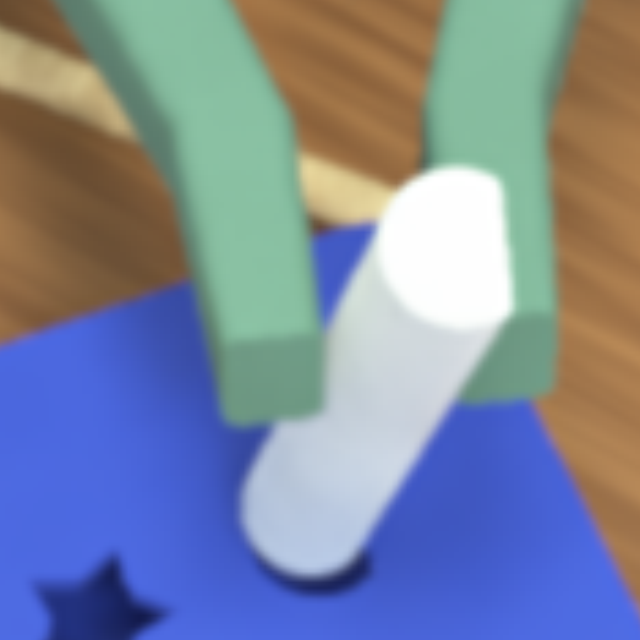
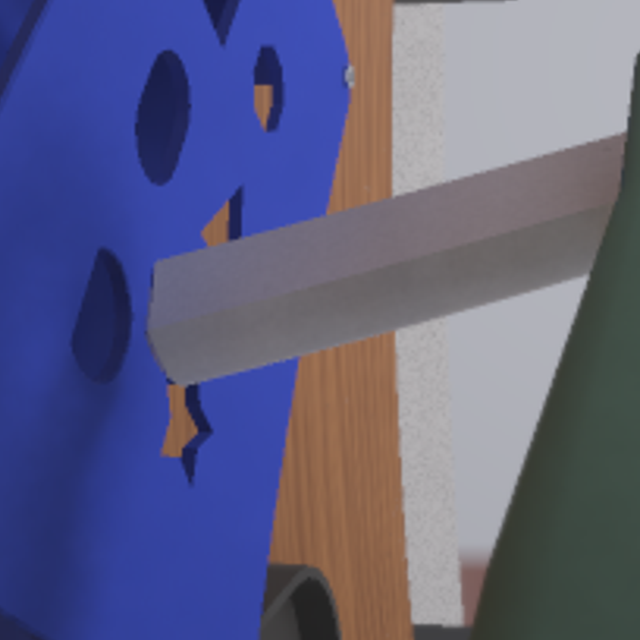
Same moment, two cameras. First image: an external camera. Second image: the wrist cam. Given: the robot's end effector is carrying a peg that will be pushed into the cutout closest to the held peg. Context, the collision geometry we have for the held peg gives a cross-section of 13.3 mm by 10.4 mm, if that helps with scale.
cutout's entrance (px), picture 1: (318, 536)
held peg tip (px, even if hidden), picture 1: (307, 511)
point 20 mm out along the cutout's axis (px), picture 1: (322, 432)
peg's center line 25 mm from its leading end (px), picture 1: (345, 445)
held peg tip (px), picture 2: (159, 324)
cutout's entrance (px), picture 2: (101, 315)
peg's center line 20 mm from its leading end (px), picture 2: (342, 275)
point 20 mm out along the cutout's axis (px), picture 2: (279, 321)
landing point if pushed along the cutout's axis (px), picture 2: (107, 321)
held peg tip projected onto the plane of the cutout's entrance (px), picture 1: (306, 542)
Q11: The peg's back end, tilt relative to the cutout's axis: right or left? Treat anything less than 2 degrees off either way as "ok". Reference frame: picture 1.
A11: right
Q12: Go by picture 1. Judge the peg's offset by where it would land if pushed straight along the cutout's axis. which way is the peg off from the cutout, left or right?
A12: left
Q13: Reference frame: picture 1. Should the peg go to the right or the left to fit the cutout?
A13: It should go to the right.
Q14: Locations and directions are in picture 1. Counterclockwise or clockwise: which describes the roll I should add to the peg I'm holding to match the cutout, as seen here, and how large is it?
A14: Counterclockwise, 16.5°.
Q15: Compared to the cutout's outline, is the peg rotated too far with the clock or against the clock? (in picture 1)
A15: with
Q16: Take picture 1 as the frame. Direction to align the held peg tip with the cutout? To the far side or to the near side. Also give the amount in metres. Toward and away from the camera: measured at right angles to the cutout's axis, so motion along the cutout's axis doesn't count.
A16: far side, 0.001 m
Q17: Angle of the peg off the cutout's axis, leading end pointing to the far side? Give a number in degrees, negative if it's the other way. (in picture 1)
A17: 15.7
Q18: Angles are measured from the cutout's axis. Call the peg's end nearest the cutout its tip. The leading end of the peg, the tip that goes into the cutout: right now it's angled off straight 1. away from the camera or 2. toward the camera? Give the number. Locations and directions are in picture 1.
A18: 1
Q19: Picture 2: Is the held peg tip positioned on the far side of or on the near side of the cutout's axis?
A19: far side
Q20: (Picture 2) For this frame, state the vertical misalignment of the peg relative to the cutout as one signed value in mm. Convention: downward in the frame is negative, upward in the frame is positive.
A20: -1 mm
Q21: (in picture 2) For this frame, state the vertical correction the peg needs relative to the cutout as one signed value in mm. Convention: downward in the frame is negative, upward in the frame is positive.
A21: +1 mm
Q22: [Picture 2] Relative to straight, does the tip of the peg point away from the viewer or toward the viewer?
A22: toward
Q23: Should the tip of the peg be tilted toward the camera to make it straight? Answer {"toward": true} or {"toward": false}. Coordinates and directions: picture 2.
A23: {"toward": false}
